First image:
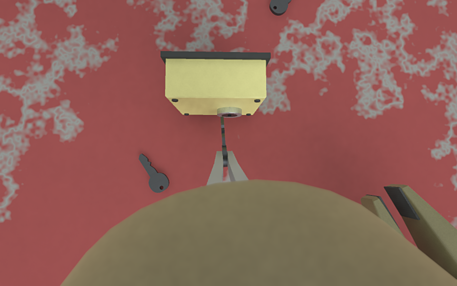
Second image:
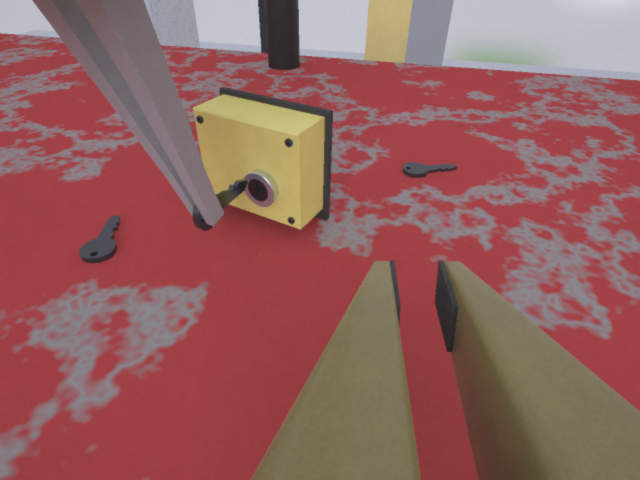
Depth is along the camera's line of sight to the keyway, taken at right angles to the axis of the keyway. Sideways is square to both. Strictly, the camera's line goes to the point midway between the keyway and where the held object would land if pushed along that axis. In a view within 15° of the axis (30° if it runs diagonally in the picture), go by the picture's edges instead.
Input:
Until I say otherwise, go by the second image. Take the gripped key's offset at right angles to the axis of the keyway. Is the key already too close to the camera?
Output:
No

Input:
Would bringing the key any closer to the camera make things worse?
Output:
No

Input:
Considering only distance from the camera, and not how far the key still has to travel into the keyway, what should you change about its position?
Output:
Move it closer to the camera

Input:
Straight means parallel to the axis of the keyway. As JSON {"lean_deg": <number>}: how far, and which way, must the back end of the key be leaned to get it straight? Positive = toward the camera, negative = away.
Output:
{"lean_deg": -2}

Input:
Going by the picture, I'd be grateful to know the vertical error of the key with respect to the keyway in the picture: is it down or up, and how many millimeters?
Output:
Up, 8.4 mm

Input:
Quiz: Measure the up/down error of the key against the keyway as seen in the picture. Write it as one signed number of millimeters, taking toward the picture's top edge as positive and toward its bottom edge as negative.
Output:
+8.4 mm

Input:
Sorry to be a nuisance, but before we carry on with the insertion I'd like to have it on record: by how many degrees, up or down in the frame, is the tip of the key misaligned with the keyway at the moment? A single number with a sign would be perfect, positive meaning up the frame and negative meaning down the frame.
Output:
+3°

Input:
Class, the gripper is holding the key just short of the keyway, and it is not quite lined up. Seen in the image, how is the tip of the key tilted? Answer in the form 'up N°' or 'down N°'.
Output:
up 3°

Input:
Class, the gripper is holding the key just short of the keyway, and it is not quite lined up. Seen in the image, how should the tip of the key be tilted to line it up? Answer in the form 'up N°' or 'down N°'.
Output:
down 3°
